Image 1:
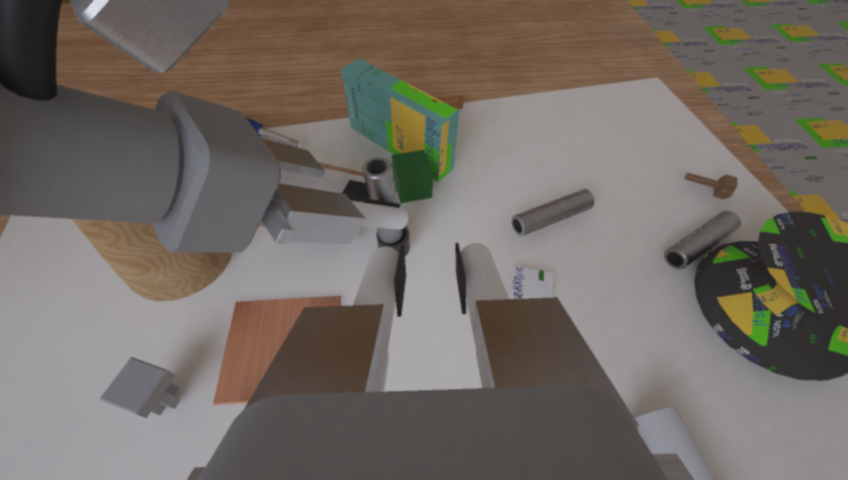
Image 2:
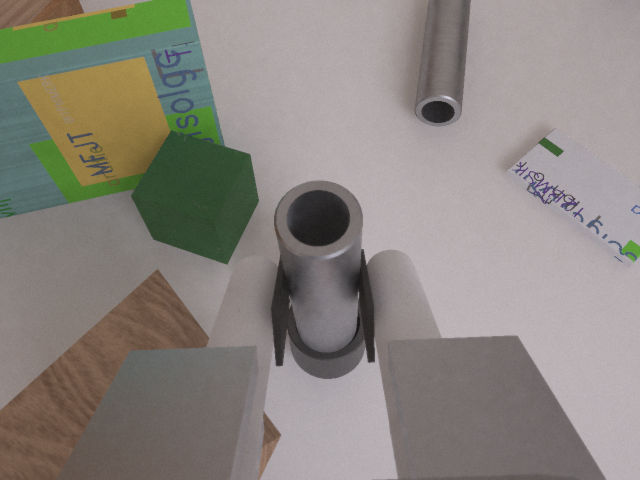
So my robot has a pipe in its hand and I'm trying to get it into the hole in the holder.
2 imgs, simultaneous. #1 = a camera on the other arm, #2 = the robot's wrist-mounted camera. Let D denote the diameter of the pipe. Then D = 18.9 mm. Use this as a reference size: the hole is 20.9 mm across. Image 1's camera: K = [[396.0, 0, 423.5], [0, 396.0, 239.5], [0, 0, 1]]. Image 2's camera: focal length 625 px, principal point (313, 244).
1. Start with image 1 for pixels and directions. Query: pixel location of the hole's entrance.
(392, 233)
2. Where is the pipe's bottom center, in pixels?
(390, 232)
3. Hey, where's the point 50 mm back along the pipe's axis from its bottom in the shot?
(381, 190)
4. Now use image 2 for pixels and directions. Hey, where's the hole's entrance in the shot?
(327, 320)
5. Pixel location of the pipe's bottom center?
(326, 323)
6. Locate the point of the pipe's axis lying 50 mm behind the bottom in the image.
(321, 260)
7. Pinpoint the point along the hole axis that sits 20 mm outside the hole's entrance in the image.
(327, 295)
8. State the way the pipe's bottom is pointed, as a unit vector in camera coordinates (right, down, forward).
[0.04, 0.42, 0.91]
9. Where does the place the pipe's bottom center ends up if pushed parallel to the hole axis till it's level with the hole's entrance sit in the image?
(326, 326)
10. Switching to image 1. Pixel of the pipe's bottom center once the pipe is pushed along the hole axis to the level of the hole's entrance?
(390, 234)
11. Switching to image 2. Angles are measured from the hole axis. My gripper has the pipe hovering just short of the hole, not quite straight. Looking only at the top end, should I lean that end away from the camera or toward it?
Away from the camera.
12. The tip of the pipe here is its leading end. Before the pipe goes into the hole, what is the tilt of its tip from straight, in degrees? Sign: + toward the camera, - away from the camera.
-4°
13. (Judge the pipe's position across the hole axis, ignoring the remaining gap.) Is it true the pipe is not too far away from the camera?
Yes
